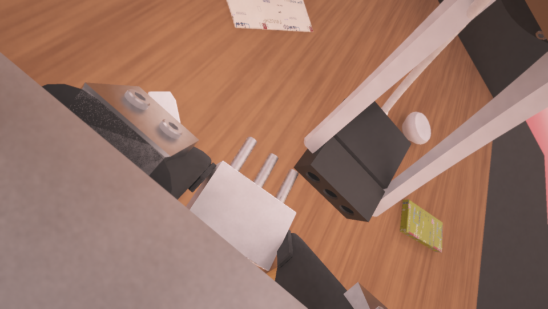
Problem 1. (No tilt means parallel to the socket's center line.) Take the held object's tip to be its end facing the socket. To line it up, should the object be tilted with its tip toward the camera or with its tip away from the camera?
Tilt it 2° with its tip toward the camera.

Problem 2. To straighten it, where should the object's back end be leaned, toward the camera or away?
It should be leaned away from the camera.

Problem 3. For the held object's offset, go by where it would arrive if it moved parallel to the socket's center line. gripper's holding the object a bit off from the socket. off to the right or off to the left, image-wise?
to the left

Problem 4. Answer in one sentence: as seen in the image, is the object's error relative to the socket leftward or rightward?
Its error is leftward.

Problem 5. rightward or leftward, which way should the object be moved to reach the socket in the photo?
rightward

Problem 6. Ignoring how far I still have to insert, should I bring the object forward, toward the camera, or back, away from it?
I should bring it back.

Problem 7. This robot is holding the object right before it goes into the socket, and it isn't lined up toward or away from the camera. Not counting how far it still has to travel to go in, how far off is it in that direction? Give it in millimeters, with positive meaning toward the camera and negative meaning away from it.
+10.1 mm

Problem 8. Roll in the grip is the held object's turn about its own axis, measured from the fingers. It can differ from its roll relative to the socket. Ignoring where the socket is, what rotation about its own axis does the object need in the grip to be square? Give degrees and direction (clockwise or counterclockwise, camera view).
5° counterclockwise

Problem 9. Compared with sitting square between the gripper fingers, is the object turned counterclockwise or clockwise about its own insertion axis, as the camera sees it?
Clockwise

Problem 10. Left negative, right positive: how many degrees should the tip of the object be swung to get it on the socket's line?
8°

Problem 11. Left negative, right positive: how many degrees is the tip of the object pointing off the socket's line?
-8°

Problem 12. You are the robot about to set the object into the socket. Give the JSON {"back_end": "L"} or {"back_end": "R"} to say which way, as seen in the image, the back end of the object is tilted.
{"back_end": "R"}
